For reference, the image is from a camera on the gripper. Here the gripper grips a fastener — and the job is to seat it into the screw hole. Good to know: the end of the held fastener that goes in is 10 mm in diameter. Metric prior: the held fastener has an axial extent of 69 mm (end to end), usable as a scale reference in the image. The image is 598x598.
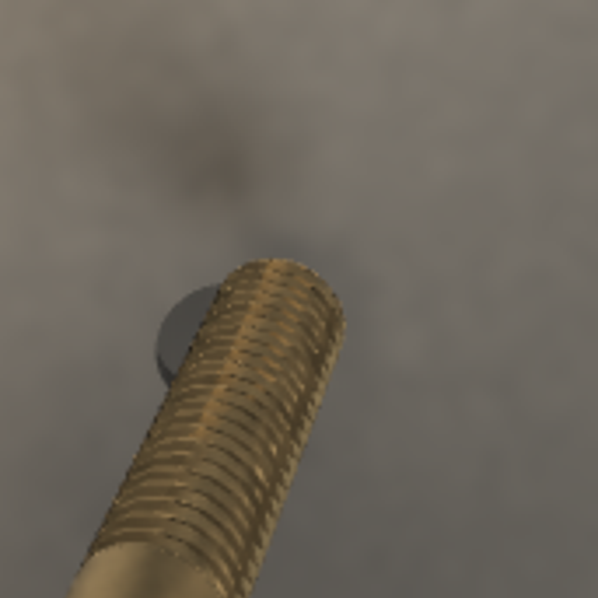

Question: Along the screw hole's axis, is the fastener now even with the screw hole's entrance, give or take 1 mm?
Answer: no
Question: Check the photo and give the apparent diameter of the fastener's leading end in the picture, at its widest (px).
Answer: 134
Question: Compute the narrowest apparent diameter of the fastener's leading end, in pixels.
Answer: 115
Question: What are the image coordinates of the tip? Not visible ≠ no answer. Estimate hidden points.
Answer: (280, 317)
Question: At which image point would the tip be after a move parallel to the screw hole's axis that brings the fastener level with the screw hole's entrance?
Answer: (263, 243)
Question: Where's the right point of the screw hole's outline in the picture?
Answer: (297, 335)
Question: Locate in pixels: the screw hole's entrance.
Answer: (227, 349)
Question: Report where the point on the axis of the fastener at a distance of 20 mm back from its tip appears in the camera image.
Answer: (214, 469)
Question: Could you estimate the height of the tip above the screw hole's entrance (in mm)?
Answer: 11.5
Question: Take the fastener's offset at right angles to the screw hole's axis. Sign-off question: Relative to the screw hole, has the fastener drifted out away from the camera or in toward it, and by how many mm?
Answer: In toward the camera, 8.3 mm
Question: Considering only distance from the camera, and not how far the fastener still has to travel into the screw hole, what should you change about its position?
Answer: Move it farther from the camera
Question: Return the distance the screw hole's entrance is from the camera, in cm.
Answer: 17.7 cm
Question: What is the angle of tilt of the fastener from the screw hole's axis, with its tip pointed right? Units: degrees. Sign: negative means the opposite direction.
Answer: 18
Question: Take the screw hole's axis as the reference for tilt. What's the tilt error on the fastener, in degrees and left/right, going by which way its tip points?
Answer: 18° right
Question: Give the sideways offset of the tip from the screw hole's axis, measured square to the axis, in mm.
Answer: 9.4
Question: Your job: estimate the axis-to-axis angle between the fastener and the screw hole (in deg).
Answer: 18
